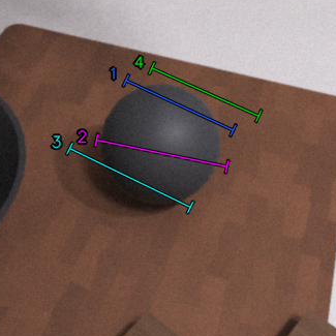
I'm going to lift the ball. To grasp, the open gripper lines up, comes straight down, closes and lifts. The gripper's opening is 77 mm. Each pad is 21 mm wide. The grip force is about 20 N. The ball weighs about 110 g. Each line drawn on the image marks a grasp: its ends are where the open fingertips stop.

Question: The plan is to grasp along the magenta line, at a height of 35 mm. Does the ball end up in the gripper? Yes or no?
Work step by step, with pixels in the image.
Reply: Open fingertips: (96, 140) and (226, 166)
Way in: clear.
The fingers overlap it by 35 mm from their tips.
Width at the pads: 69 mm
Once gripped, the pads press on it head-on.
Weight: about 110 g
Center of mass: (160, 144), 7 mm horizontally from the middle of where it's gripped
The pads can hold that.
Answer: Yes
